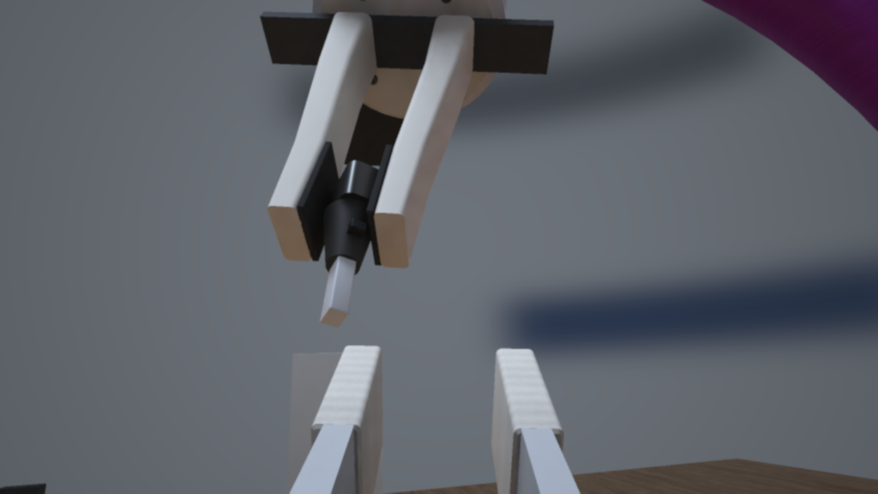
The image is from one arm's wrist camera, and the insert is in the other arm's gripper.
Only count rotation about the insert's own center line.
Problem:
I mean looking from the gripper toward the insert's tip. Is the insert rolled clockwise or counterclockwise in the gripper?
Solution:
Counterclockwise

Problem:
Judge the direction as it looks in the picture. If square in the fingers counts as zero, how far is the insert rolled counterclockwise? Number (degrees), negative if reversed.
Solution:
-30

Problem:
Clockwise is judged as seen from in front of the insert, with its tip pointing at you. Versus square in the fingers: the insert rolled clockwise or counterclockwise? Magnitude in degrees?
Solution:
30 degrees clockwise
